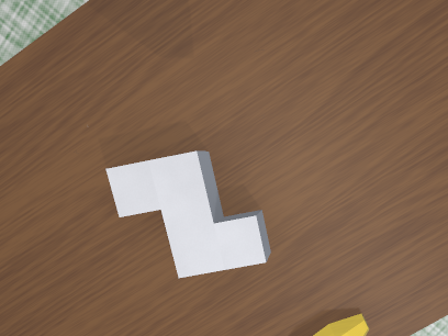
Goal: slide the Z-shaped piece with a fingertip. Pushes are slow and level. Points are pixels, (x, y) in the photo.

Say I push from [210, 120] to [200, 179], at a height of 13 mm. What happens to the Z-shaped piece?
It slides along with almost no turn.

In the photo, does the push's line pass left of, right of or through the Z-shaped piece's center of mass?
Through it

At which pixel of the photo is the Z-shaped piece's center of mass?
[194, 213]
